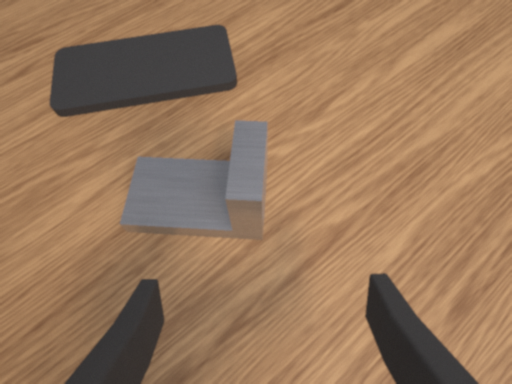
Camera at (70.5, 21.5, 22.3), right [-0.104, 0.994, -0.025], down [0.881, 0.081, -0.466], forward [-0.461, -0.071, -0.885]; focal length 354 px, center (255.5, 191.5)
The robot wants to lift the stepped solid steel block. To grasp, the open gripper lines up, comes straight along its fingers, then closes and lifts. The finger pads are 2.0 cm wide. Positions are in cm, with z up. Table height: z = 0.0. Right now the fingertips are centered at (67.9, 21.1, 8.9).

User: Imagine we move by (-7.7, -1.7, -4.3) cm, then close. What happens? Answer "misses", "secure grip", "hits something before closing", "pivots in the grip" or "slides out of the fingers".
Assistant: secure grip

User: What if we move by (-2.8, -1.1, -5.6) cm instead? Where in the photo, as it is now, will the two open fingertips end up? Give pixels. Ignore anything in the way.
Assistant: (180, 266) and (319, 262)

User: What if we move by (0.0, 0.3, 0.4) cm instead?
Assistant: (166, 300) and (377, 295)

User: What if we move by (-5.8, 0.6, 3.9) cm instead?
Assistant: (188, 110) and (408, 103)

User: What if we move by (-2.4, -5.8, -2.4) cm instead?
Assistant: (67, 245) and (227, 241)
